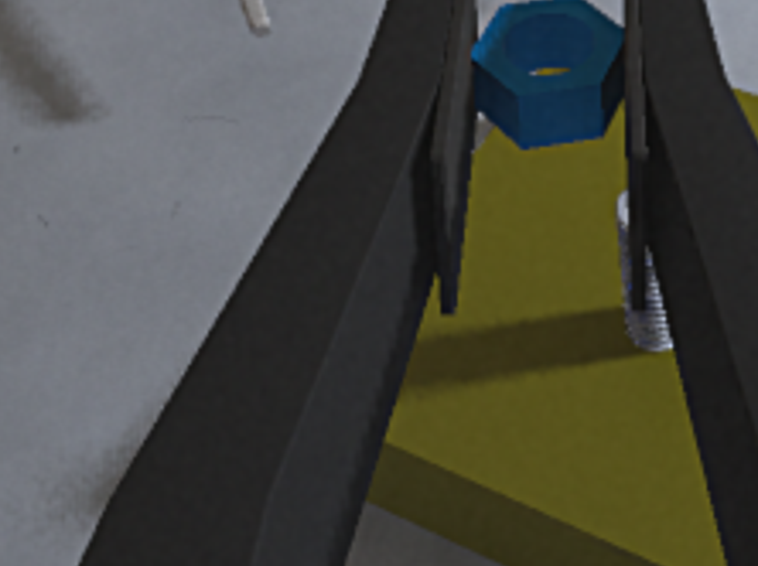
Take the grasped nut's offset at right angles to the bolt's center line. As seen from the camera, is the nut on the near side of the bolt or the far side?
near
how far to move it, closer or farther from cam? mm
farther, 20.6 mm
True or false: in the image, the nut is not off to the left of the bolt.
False
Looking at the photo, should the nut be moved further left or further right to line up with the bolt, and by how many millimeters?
Further right, 11.0 mm
